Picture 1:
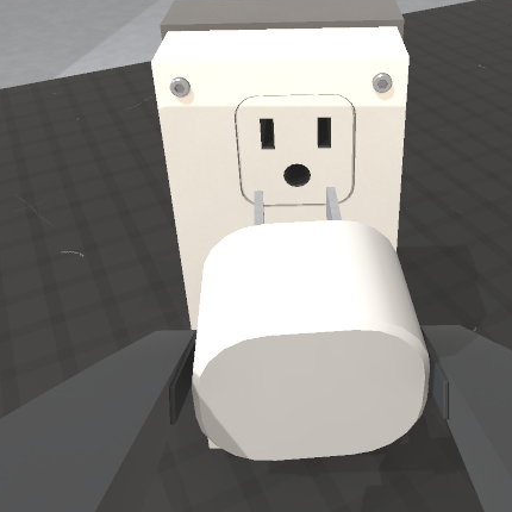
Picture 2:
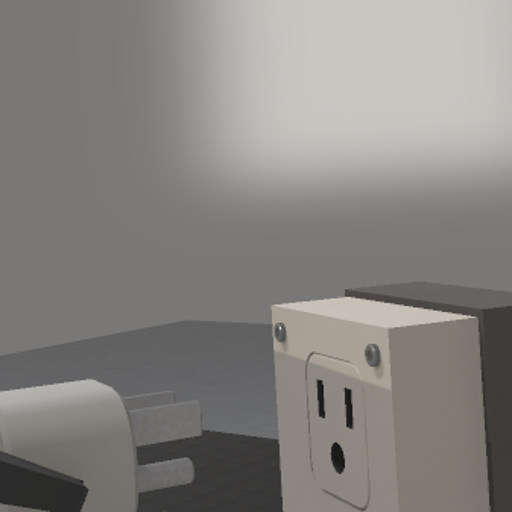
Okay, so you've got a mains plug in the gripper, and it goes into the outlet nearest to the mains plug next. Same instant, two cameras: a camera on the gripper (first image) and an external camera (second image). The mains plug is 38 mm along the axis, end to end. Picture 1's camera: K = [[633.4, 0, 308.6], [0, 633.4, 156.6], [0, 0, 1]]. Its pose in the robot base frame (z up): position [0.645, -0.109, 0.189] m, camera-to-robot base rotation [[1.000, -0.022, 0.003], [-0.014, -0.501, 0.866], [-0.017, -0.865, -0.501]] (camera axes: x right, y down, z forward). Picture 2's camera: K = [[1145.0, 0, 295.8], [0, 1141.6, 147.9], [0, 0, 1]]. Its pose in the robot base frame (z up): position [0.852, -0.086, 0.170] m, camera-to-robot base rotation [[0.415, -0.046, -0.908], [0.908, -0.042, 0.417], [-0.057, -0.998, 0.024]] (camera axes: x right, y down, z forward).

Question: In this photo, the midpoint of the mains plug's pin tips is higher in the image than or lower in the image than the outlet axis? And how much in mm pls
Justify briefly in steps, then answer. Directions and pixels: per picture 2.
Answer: Tip at (189, 438), outlet at (336, 428)
Gap along the axis ≈ 31.2 mm
Pushed straight in, it lands at (335, 416)
Its miss has a component of 12.8 px up in the image
Scale that way ≈ 5.08 px/mm
Offset = 12.8 / 5.08 = 2.5 mm
Answer: 2.5 mm higher

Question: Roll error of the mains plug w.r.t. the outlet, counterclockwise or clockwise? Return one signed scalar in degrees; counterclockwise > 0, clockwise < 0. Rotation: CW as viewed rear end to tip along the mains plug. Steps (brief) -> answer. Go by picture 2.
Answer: Across its tip, its midline runs from (186, 395) to (191, 481)
Matched to the outlet, that would run from (186, 395) to (191, 481)
So it's rolled about 0°
Answer: 0

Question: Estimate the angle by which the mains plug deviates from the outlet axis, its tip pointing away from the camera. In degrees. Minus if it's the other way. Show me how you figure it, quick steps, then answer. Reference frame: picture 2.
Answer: If it were straight, the mains plug would be seen about 72° from end-on
It's seen about 68° from end-on
Its rear end leans 72 - 68 = 4° towards the camera, so its tip points away from the camera
Answer: 4
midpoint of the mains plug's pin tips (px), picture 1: (295, 225)
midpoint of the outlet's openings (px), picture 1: (296, 153)
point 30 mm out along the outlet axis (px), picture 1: (295, 233)
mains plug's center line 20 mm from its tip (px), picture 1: (303, 302)
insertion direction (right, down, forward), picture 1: [-0.01, -0.50, 0.87]
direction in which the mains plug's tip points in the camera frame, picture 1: [-0.08, -0.50, 0.86]
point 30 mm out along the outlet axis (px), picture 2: (195, 451)
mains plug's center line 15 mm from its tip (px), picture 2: (114, 451)
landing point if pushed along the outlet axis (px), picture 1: (296, 143)
